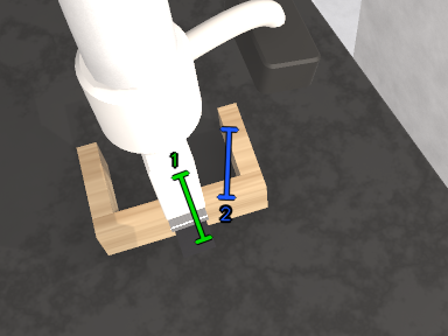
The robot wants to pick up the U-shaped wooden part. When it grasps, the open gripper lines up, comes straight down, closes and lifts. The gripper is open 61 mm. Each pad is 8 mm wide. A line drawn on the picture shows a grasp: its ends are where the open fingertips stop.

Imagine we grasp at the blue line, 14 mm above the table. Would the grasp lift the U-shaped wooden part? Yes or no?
No
